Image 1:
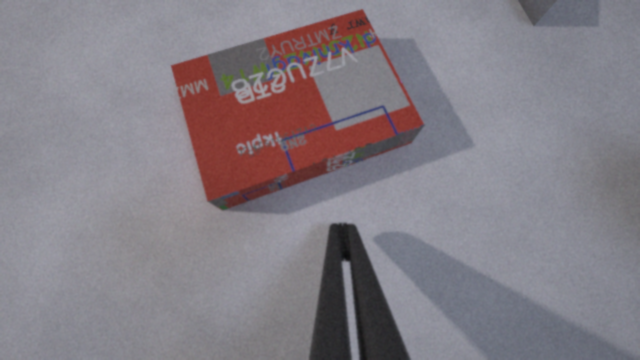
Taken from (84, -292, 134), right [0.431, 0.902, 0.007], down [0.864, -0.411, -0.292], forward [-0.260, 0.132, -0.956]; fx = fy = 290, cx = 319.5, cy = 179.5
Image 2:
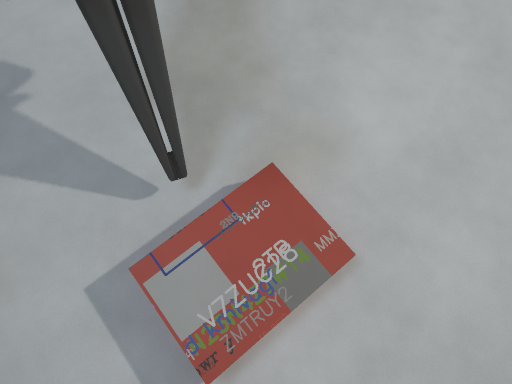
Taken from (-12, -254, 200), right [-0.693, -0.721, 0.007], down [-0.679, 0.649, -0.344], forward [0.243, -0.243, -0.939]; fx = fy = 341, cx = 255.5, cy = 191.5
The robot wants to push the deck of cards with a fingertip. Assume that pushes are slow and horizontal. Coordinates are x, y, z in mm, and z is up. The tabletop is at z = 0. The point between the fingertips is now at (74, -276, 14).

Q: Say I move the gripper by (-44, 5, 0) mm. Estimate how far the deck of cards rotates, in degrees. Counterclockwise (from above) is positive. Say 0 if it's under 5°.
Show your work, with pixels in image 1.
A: The push goes from (342, 227) to (308, 134).
In image 1, it goes mostly up.
The center of mass is at (295, 105). Projected to the push's height, it's at (294, 101).
The push's line passes through the center of mass.
Pushing up, through the center of mass, slides it with almost no turn.
Answer: 0

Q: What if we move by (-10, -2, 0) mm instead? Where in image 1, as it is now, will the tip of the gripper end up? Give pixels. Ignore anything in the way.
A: (328, 208)

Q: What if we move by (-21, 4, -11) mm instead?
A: (327, 186)
